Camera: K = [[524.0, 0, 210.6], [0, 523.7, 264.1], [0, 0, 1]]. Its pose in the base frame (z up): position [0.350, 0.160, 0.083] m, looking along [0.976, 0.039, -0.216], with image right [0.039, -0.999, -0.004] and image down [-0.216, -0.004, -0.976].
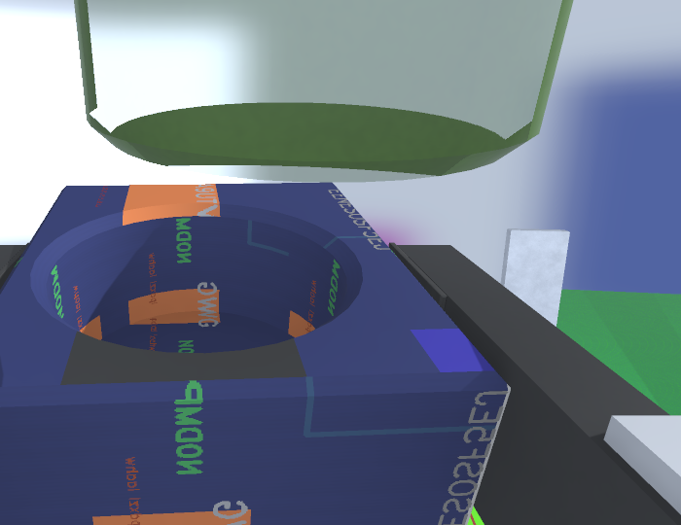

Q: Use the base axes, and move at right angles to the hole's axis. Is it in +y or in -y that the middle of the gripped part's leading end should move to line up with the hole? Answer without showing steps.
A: +y

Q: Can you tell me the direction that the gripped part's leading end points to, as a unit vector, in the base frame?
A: [0.22, 0.01, -0.98]
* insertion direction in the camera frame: [-0.01, 0.90, 0.45]
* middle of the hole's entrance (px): (197, 257)

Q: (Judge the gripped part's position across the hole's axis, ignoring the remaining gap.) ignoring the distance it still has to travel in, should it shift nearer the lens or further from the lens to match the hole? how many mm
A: further from the lens, 19 mm

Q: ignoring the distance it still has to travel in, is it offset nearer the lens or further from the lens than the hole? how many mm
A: nearer the lens, 19 mm

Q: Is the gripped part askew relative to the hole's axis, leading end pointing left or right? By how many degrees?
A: right, 1°
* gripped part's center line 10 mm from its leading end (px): (305, 24)
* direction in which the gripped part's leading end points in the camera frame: [0.01, 0.90, 0.43]

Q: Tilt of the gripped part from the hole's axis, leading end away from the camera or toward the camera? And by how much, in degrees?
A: toward, 1°

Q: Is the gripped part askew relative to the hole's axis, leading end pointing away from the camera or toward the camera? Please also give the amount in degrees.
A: toward, 1°
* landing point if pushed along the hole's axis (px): (283, 326)
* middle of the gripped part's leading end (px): (299, 129)

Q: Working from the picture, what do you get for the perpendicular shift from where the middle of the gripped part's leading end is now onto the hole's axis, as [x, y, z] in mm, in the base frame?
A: [18.8, 11.9, 4.9]
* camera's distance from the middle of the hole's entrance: 8.4 cm
